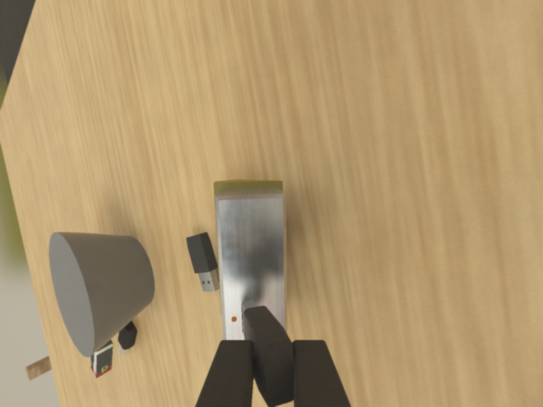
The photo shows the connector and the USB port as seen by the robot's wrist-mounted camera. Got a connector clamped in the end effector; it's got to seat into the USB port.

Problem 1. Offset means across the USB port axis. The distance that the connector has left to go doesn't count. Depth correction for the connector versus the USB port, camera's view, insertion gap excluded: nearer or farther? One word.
farther
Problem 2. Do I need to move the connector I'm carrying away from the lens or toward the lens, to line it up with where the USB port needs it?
I need to move it away from the lens.
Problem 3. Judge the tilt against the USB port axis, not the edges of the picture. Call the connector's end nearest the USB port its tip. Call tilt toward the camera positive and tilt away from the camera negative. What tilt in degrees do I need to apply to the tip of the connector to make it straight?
+13°
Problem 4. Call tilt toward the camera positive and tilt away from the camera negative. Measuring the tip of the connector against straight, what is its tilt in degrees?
-13°
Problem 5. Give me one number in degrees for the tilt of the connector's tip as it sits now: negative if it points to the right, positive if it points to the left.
+11°
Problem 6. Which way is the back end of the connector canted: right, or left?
It's canted right.
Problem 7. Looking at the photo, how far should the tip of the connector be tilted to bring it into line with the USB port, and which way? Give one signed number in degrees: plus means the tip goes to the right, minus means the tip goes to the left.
11°
